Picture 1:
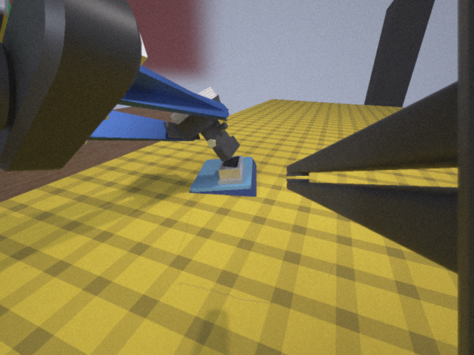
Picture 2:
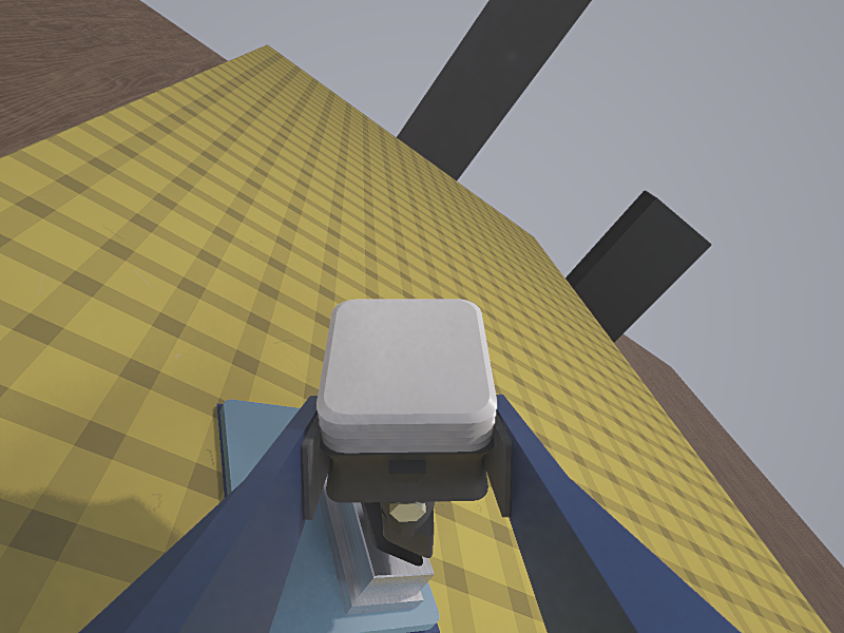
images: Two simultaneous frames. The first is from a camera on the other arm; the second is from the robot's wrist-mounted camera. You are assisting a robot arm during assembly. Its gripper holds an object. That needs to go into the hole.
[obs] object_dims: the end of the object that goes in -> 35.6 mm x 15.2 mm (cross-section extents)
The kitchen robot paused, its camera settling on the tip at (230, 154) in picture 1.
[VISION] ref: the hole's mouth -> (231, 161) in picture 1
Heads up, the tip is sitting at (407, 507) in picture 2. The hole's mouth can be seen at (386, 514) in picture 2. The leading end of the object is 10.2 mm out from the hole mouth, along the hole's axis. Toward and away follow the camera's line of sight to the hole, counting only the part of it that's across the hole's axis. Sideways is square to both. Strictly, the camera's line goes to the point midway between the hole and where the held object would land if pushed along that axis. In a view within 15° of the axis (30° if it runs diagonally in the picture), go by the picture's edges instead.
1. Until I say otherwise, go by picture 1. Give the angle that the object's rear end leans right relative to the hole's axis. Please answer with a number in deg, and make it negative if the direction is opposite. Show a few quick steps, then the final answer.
Tip at (230, 154)
30 mm back along its center line: (214, 132)
If it were straight, that would be at (227, 127)
The difference has a component of 13.8 px left
At about 0.94 px/mm, that's 13.8 / 0.94 = 14.7 mm
Its rear end leans asin(14.7 / 30) = 29° that way, so its tip points right
Answer: -29

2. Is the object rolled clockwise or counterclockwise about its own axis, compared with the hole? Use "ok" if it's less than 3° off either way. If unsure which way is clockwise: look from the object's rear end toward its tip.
clockwise

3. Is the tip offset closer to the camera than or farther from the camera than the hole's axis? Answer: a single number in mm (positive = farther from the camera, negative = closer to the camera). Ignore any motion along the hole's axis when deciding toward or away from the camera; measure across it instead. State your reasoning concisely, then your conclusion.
Picture 1: tip at (230, 154), hole at (231, 161)
Picture 2: tip at (407, 507), hole at (386, 514)
Let g be the gap along the axis, d the offset away from picture 1's camera, and s the offset to the right in picture 1
s ≈ 0.5 mm
In picture 1 it looks 8.0 mm out along the axis: 0.94 g + 0.34 d = 8.0
In picture 2 it looks 4.2 mm across the axis (right is positive): -0.83 d + 0.56 s = 4.2
Solving: g = 10.2 mm, d = -4.7 mm
Answer: -4.7

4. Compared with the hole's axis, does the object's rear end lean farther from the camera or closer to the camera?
farther
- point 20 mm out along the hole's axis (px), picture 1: (229, 145)
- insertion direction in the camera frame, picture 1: [0.10, 0.91, 0.40]
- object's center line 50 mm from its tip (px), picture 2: (407, 403)
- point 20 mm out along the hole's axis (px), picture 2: (414, 476)
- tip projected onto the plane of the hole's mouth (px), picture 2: (393, 526)
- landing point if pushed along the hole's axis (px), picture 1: (231, 163)
